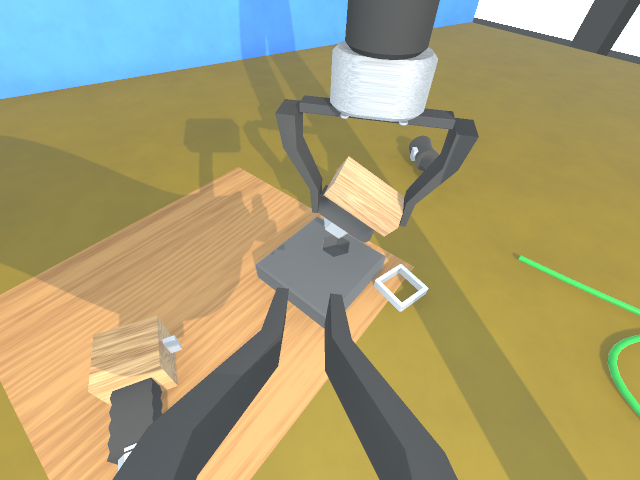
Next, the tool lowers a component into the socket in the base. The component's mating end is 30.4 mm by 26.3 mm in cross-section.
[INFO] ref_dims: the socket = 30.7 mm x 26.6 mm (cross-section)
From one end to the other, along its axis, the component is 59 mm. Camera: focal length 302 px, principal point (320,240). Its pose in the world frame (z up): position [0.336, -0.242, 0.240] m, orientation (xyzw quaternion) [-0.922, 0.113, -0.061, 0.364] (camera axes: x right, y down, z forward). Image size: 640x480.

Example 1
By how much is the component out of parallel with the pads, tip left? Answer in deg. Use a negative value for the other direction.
27
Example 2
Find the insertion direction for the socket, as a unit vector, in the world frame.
[0.00, 0.00, -1.00]
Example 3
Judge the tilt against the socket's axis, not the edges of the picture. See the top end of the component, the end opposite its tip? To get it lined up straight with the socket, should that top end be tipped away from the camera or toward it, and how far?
Away from the camera, 17 degrees.
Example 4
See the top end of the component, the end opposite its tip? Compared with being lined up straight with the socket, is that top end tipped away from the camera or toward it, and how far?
Toward the camera, 17 degrees.
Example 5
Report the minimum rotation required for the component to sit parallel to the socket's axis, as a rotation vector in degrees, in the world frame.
[-24, -18, 0]
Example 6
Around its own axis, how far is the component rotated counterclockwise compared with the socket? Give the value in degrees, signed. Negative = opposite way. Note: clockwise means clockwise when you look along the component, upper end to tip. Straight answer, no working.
19
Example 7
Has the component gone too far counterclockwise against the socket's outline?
Yes
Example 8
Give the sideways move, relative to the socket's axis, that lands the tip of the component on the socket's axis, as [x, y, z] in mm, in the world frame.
[1.3, 0.5, 0.0]
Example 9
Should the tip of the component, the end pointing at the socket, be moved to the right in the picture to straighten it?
Yes
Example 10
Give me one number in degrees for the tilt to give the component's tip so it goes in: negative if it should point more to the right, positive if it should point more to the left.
-25°
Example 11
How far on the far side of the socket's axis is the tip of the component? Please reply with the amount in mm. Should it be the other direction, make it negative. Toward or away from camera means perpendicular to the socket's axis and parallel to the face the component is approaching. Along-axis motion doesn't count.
-0.9
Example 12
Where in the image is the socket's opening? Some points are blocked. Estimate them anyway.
(335,245)
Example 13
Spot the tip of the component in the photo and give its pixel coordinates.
(336,223)
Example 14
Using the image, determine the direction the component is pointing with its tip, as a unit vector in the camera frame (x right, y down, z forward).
[-0.42, 0.37, 0.83]
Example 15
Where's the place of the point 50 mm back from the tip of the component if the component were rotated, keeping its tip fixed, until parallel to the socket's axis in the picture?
(341,177)
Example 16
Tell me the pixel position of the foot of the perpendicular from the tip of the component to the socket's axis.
(337,223)
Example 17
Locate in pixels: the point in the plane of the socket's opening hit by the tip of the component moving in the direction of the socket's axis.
(334,245)
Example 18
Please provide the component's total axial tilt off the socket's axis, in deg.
30 deg
